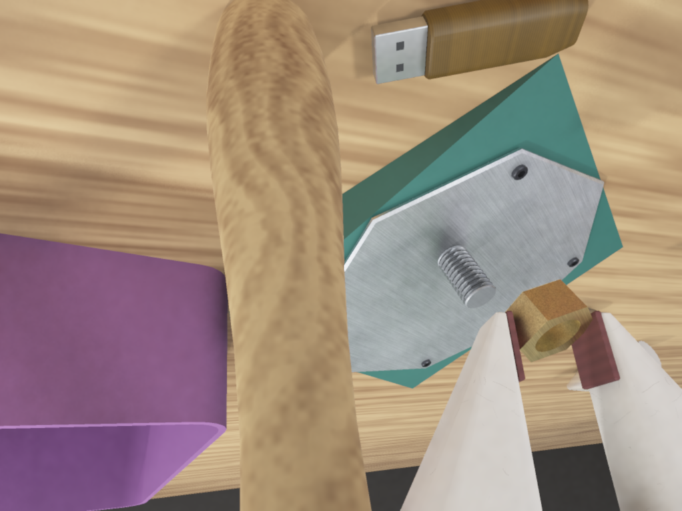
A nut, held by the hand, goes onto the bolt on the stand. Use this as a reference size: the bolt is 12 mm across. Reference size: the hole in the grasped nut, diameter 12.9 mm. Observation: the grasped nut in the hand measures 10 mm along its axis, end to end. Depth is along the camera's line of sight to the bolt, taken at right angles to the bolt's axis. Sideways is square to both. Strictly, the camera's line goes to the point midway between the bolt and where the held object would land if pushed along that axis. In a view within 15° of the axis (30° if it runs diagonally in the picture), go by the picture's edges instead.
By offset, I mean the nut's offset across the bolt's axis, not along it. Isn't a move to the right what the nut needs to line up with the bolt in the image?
No
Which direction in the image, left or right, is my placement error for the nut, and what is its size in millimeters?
Right, 11 mm
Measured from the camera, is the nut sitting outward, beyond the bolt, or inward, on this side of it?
Inward
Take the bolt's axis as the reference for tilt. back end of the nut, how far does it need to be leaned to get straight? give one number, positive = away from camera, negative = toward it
+4°
